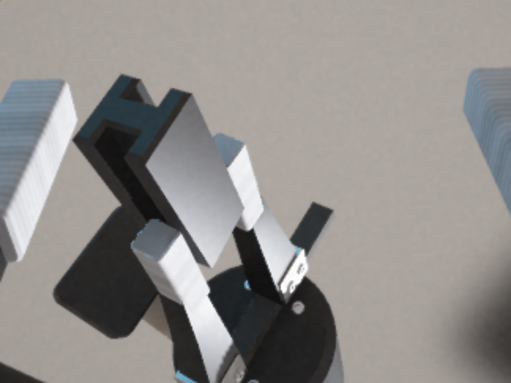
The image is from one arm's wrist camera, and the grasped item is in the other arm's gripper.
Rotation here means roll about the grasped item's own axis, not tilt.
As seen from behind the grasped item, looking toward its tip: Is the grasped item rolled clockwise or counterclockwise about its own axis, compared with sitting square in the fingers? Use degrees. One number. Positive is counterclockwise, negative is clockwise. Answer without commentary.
-4

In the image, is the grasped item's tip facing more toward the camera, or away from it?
toward

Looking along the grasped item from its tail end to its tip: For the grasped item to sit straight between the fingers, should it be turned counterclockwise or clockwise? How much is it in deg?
counterclockwise, 4°
